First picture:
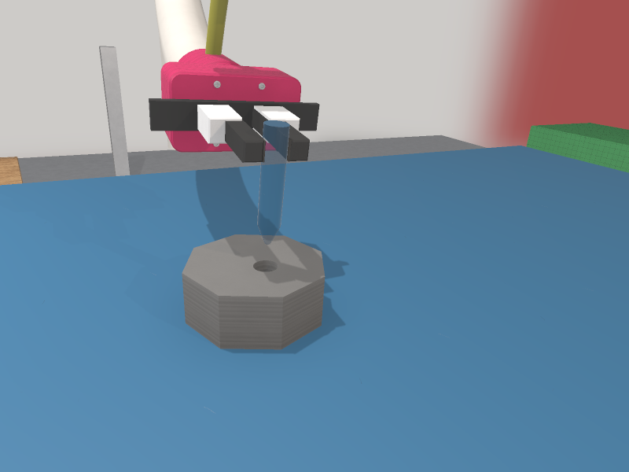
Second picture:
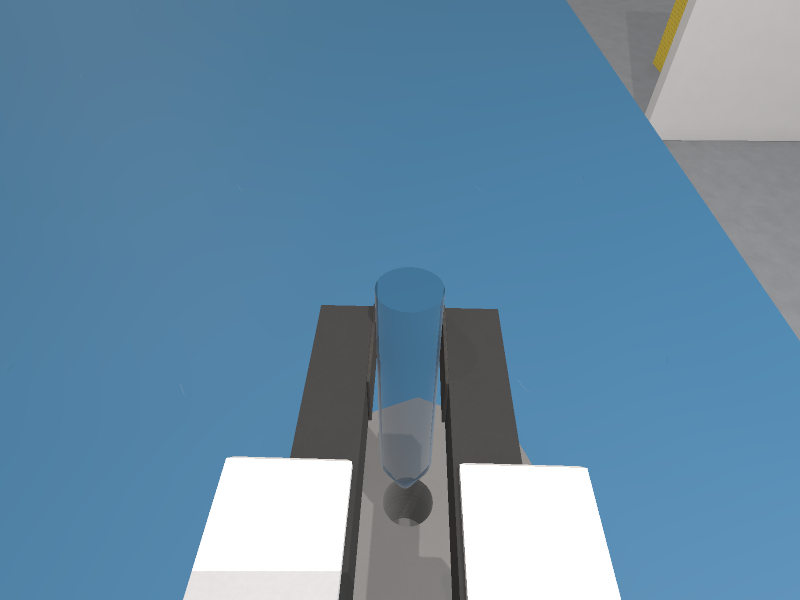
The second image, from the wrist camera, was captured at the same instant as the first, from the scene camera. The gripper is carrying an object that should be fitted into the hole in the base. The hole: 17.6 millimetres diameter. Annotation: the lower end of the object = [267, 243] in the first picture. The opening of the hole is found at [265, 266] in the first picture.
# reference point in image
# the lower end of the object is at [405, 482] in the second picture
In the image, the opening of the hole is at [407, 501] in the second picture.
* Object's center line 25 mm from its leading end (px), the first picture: [270, 210]
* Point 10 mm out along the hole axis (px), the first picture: [265, 253]
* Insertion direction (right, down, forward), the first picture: [-0.05, 0.92, 0.39]
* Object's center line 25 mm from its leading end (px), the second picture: [406, 438]
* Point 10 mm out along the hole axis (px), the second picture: [408, 488]
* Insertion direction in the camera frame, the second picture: [-0.03, 0.69, 0.73]
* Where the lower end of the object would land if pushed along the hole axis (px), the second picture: [403, 504]
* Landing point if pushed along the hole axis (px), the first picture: [267, 265]
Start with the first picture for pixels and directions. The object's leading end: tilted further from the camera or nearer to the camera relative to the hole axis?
Further
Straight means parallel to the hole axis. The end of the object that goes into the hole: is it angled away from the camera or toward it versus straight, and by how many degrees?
Away from the camera, 5°
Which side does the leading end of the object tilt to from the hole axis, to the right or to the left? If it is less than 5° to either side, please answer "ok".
ok
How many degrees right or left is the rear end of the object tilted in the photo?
3° right.
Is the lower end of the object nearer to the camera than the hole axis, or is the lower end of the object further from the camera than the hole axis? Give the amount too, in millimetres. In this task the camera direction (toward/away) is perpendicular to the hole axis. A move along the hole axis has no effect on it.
1.6 mm further
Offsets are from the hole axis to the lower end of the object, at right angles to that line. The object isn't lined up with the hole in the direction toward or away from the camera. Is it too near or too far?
Too far
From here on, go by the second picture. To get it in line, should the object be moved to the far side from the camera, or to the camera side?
To the far side from the camera, 1.2 mm.
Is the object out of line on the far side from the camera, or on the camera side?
On the camera side, 1.2 mm.
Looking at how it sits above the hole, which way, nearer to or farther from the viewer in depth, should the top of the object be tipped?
Toward the viewer
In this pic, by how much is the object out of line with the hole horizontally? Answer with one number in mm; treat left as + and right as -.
+1.4 mm
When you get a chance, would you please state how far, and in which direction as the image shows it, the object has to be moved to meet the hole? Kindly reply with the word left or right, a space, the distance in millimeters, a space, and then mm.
right 1.4 mm
